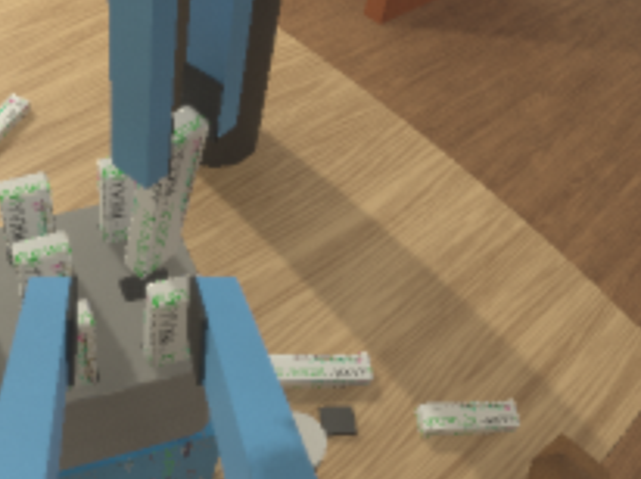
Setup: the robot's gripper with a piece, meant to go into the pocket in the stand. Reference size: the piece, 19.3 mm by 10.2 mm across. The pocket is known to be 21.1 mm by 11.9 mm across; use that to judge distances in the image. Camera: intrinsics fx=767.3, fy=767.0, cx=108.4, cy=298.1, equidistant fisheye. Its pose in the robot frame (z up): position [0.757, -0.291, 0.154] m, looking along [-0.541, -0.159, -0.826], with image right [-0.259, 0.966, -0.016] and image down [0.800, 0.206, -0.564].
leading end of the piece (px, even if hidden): (150, 257)
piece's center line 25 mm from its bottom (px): (159, 216)
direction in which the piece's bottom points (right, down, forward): [-0.08, 0.53, 0.85]
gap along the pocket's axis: 17.7 mm
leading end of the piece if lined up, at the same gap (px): (148, 257)
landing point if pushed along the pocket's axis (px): (148, 285)
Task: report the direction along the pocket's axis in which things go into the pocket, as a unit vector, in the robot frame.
[0.00, 0.00, -1.00]
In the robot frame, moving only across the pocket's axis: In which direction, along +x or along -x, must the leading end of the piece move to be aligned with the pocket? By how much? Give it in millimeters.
-x, 0.1 mm
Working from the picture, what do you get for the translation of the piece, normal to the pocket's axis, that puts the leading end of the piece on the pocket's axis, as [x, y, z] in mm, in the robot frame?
[-0.1, -0.7, 0.0]
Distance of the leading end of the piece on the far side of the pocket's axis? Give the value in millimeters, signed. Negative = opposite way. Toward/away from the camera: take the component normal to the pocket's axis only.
-0.3
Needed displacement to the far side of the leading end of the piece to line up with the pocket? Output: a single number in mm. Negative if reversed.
0.3
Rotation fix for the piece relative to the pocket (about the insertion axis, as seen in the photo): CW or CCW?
CW
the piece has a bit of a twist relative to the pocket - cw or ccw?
ccw
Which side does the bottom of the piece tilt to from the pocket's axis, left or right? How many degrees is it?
left, 6°
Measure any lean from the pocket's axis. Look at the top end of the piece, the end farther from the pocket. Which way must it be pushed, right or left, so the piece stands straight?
Left
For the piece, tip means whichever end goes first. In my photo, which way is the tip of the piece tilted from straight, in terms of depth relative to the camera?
Away from the camera
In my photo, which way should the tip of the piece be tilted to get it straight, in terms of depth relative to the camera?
Toward the camera
